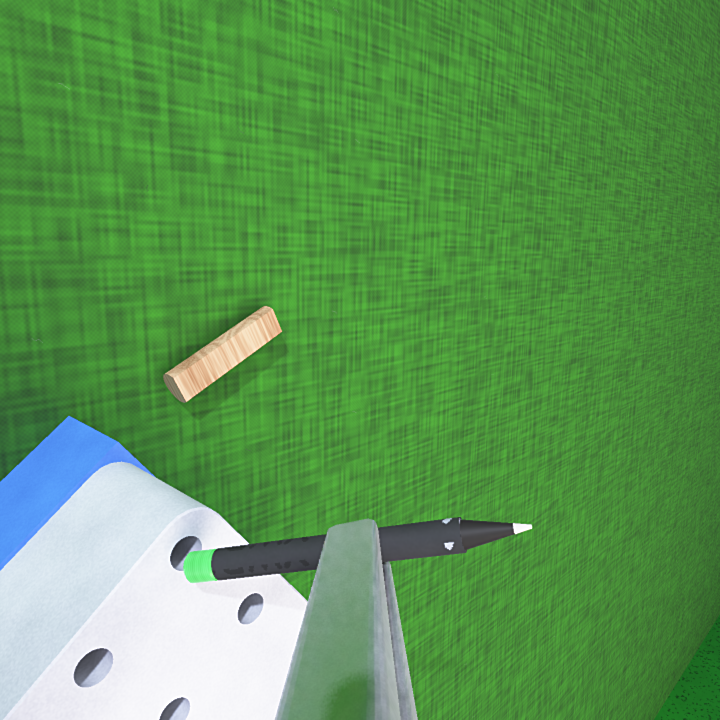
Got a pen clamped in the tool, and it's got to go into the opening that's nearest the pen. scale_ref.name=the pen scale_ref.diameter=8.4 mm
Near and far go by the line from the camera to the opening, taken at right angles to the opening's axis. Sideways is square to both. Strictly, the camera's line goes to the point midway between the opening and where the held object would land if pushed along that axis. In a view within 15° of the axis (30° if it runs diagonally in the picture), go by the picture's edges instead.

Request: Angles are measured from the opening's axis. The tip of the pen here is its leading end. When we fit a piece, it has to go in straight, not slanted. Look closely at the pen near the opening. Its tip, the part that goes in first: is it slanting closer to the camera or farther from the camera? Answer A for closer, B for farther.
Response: A

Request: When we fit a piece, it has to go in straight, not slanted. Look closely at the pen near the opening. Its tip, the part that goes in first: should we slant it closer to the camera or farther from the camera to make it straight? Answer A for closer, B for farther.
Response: B

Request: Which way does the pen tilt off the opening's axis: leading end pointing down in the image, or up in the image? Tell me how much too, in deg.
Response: Down, 32.6 degrees

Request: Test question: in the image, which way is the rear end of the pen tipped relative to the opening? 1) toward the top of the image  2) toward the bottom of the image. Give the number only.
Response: 1
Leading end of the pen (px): [189, 567]
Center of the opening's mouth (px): [186, 553]
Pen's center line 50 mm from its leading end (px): [360, 547]
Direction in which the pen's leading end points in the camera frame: [-0.94, 0.20, 0.27]
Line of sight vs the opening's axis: 39.3 degrees
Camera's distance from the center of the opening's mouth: 18.3 cm
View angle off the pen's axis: 56.6 degrees
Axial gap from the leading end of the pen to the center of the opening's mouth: 4 mm
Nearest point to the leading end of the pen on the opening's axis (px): [193, 558]
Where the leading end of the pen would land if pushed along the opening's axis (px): [183, 562]
